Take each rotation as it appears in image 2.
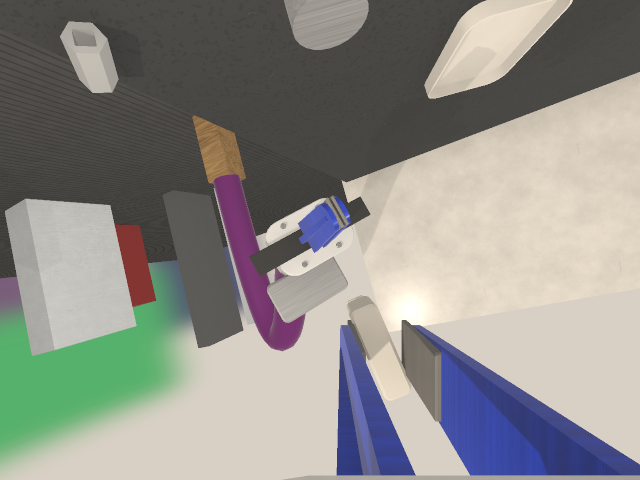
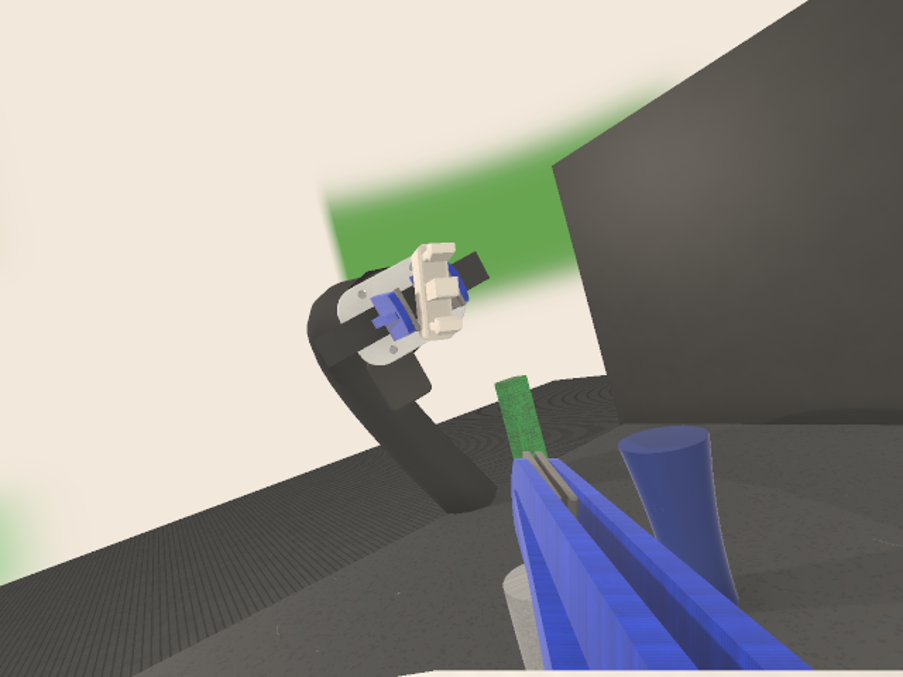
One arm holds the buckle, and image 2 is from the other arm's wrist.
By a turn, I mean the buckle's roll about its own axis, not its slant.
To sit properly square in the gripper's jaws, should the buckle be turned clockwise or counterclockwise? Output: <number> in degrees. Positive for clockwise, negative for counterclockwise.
-23
